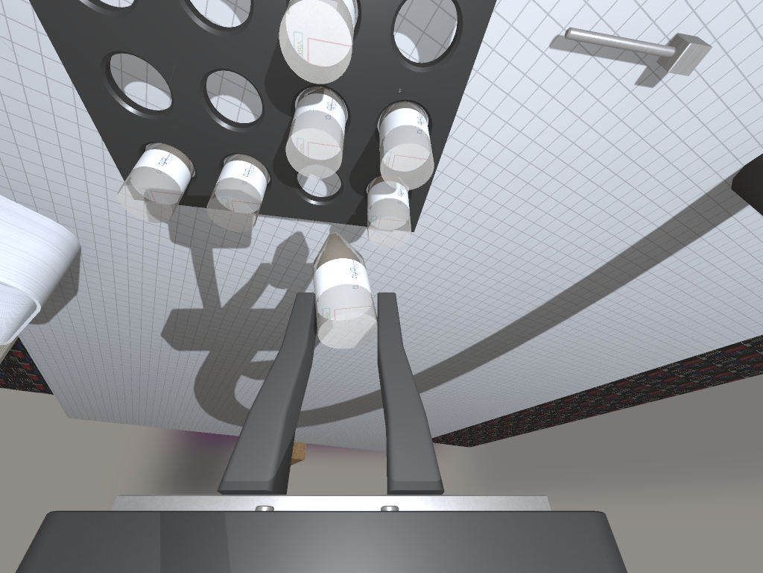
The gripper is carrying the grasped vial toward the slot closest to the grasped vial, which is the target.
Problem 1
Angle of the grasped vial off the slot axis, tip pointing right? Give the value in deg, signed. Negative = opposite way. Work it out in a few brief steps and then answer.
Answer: Tip at (334, 236)
50 mm back along its center line: (345, 307)
If it were straight, that would be at (327, 314)
The difference has a component of 16.4 px right
At about 2.18 px/mm, that's 16.4 / 2.18 = 7.5 mm
Its back end leans asin(7.5 / 50) = 9° that way, so its tip points left
Answer: -9
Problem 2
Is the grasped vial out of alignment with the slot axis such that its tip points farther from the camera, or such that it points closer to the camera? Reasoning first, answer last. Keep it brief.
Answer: Tip at (334, 236)
50 mm back along its center line: (345, 307)
If it were straight, that would be at (327, 314)
The difference has a component of 7.7 px closer to the camera
At about 1.15 px/mm, that's 7.7 / 1.15 = 6.7 mm
Its back end leans asin(6.7 / 50) = 8° that way, so its tip points farther from the camera
Answer: Farther
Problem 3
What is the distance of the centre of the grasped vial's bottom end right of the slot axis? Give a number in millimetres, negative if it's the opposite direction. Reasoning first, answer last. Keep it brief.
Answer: Tip at (334, 236), slot at (318, 185)
Gap along the axis ≈ 47.9 mm
Pushed straight in, it lands at (339, 181)
Its miss has a component of 20.0 px right
Scale that way ≈ 1.6 px/mm
Offset = 20.0 / 1.6 = 12.5 mm
Answer: 12.5
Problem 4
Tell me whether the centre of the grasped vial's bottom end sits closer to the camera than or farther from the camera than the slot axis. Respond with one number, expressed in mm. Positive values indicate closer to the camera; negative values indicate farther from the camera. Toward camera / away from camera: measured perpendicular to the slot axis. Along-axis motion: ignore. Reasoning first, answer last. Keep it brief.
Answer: Tip at (334, 236), slot at (318, 185)
Gap along the axis ≈ 47.9 mm
Pushed straight in, it lands at (339, 181)
Its miss has a component of 7.5 px closer to the camera
Scale that way ≈ 1.29 px/mm
Offset = 7.5 / 1.29 = 5.8 mm
Answer: 5.8
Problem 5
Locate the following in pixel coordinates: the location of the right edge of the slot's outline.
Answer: (341, 189)
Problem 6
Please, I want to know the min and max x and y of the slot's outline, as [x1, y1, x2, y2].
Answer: [296, 166, 341, 203]
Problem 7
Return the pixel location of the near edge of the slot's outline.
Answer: (320, 166)
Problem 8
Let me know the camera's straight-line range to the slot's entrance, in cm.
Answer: 22.9 cm
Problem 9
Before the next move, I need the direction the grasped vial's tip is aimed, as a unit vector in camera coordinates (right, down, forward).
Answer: [-0.18, -0.74, 0.65]
